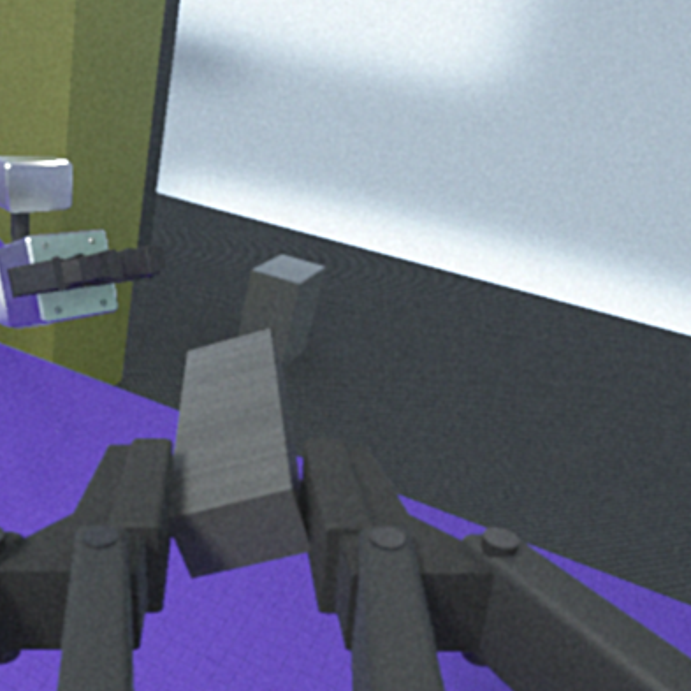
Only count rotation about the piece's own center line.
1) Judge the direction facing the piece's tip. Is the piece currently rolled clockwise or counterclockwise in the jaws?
Clockwise
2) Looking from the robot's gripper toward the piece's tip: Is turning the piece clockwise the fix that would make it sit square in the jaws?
Yes
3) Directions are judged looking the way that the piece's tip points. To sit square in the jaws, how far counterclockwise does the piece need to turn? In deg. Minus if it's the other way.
-18
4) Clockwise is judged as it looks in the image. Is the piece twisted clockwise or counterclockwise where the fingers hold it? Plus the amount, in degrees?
Counterclockwise, 18 degrees
